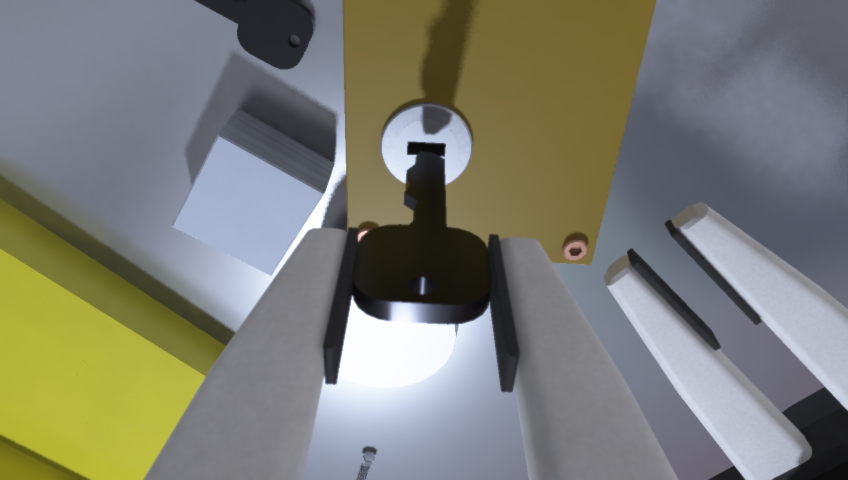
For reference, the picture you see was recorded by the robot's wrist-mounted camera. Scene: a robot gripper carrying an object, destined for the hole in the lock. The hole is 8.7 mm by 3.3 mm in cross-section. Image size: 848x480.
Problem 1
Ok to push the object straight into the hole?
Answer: Yes. It's lined up and straight, so push it straight in.
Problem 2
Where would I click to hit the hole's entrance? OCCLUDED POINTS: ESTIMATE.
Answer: (426, 149)
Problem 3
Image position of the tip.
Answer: (425, 157)
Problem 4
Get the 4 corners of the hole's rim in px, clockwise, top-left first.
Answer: (407, 141), (446, 143), (444, 156), (406, 154)
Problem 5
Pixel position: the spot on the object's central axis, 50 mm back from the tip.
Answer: (421, 301)
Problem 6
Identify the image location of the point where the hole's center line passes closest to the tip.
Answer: (426, 158)
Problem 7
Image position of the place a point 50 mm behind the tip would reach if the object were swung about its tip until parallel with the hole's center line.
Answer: (421, 301)
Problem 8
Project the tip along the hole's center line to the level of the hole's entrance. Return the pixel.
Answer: (426, 148)
